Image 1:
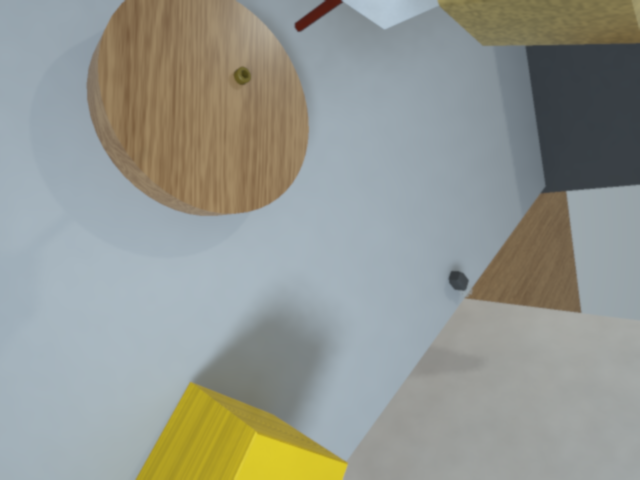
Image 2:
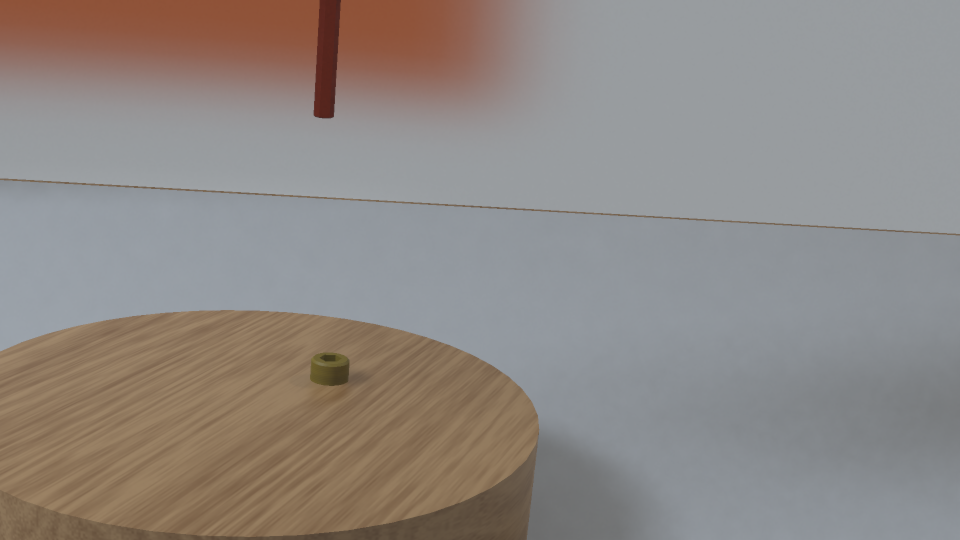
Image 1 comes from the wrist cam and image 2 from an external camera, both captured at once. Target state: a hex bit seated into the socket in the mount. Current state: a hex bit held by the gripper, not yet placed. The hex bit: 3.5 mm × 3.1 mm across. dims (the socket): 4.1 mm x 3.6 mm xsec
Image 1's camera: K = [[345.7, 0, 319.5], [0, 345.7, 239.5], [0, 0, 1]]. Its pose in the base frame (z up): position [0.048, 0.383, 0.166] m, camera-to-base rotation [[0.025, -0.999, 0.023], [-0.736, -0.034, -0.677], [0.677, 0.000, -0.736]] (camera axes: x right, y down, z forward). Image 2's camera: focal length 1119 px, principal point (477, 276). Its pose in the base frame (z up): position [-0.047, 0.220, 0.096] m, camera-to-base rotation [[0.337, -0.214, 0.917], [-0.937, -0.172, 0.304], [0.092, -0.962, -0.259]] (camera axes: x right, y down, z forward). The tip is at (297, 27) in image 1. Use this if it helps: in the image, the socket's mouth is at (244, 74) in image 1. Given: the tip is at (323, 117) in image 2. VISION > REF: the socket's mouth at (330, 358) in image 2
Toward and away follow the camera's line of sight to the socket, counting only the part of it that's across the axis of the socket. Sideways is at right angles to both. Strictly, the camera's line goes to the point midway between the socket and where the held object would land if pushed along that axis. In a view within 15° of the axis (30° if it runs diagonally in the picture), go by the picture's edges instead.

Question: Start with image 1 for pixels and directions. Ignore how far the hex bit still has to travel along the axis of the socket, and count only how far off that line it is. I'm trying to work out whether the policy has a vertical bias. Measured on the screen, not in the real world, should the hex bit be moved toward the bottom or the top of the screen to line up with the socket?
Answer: Bottom
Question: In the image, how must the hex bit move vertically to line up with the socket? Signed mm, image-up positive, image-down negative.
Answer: -2.8 mm
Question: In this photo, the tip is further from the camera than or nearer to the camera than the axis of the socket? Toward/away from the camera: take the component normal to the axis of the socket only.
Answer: Nearer
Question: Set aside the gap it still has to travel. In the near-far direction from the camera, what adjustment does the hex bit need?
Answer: Move it farther from the camera.
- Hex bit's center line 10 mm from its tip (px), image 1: (316, 14)
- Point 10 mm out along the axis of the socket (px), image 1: (256, 66)
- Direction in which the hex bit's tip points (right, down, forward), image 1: [-0.68, 0.00, 0.74]
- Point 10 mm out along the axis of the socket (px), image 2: (333, 305)
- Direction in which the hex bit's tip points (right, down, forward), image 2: [-0.09, 0.96, 0.26]
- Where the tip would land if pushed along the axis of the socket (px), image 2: (310, 354)
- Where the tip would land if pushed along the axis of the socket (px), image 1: (236, 71)
